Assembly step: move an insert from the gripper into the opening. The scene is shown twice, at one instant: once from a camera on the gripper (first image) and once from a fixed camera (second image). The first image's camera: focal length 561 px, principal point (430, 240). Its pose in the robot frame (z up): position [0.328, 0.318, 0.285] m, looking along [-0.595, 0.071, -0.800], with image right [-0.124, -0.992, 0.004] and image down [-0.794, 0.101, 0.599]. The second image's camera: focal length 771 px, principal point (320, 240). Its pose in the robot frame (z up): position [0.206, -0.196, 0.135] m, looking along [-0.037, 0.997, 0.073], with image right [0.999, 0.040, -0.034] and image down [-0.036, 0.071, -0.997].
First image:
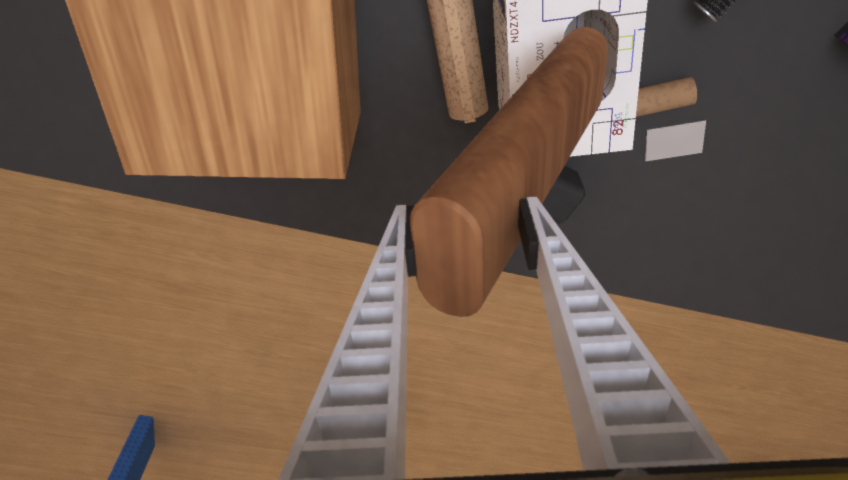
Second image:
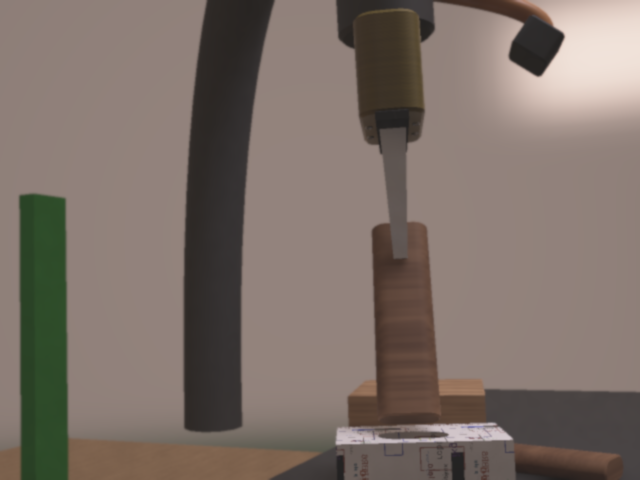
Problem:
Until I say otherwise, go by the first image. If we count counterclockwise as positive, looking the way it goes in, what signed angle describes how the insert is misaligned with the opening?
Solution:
-4°
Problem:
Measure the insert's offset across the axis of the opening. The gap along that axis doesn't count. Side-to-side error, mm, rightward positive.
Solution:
-4.5 mm
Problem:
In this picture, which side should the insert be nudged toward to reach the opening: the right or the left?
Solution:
It should be nudged toward the right.
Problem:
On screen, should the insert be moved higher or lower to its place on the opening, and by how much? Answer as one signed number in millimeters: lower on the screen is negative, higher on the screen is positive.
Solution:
+2.2 mm
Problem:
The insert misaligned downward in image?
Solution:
Yes
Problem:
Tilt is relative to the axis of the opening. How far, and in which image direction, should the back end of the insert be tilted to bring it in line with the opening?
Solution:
27° to the right
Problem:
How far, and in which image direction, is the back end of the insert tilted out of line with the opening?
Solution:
27° to the left
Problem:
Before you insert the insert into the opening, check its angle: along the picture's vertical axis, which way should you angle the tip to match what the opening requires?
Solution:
Down
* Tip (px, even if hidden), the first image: (582, 72)
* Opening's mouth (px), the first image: (589, 60)
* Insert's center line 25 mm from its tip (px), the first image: (565, 96)
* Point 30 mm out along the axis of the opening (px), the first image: (608, 87)
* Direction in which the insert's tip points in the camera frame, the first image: [0.44, -0.57, 0.70]
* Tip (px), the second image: (409, 419)
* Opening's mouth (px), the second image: (413, 435)
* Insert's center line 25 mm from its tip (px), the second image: (407, 379)
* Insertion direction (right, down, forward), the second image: [0.03, 1.00, -0.07]
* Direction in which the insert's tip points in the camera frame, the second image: [-0.01, 0.86, -0.51]
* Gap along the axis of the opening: 8.1 mm
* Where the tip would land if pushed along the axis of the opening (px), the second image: (409, 433)
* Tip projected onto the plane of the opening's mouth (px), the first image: (578, 65)
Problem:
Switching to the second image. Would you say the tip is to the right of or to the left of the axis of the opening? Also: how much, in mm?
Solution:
2.0 mm left
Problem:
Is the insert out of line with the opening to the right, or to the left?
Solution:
left
